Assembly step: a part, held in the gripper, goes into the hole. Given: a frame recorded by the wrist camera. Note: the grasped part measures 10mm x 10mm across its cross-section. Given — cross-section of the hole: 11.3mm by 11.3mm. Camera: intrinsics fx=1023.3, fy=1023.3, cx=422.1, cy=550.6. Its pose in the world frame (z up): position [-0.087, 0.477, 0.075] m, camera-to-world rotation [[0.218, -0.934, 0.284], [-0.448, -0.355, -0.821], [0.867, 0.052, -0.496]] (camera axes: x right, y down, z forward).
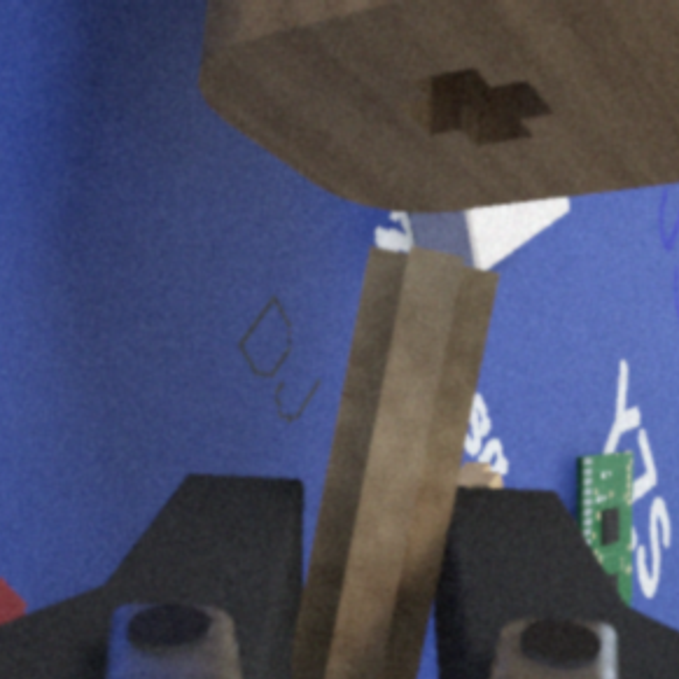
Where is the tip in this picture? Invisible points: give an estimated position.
(434, 264)

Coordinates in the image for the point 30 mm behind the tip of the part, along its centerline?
(359, 642)

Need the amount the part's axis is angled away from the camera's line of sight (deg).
79.1°

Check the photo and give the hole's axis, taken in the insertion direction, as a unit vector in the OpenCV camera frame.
[0.09, -0.99, 0.06]

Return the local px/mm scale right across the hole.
12.6

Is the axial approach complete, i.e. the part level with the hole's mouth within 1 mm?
No

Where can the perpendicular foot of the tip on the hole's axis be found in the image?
(460, 273)

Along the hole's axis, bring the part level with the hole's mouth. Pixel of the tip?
(450, 96)

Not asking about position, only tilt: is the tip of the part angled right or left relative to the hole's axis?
Right

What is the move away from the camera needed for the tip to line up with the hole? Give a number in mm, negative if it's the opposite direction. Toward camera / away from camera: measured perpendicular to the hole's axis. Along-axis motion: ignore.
+1.6

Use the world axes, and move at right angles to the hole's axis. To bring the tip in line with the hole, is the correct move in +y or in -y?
-y

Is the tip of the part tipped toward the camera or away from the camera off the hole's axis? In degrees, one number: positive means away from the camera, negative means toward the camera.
-8.0

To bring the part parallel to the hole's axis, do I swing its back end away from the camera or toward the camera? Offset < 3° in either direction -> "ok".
Toward

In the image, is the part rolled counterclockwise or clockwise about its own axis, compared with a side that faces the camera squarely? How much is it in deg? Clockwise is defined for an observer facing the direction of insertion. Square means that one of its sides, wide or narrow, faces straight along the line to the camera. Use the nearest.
Clockwise, 0.4°

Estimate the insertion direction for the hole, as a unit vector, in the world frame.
[0.96, 0.26, 0.00]

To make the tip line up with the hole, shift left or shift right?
Right

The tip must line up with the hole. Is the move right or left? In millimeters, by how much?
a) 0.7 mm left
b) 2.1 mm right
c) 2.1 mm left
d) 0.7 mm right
b

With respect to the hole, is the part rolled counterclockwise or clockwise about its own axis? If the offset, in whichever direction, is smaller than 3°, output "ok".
Clockwise

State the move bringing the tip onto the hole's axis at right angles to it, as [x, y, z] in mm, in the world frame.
[0.6, -2.4, 1.0]
